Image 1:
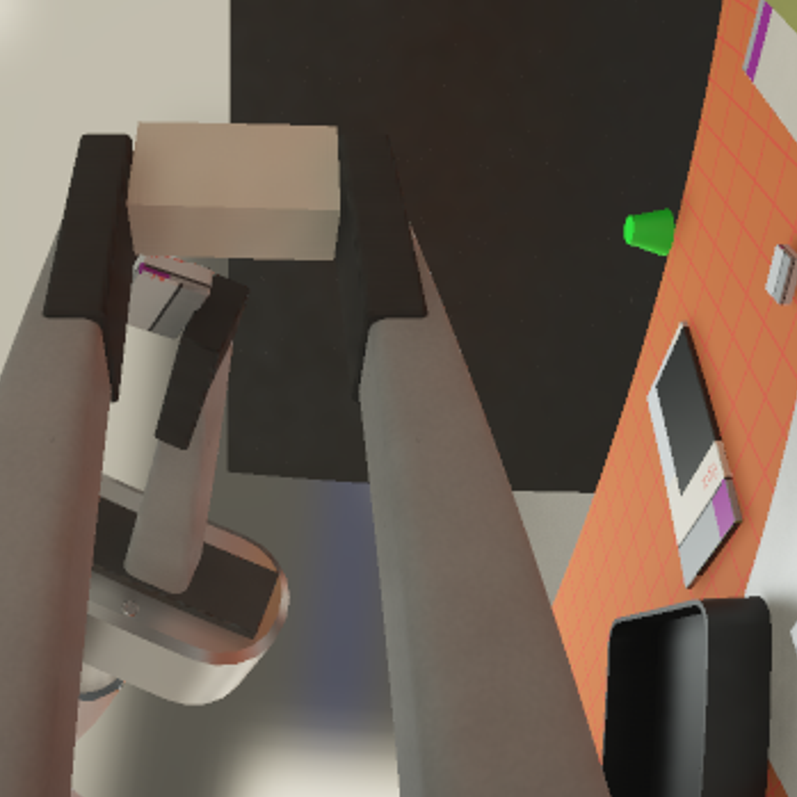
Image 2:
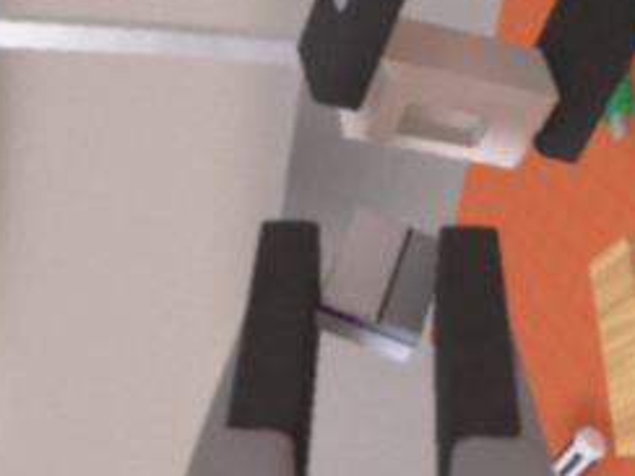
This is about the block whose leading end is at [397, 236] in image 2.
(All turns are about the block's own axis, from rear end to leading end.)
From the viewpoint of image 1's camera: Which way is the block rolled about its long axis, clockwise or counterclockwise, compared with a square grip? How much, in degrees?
Counterclockwise, 15°
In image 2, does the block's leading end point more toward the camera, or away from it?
Away
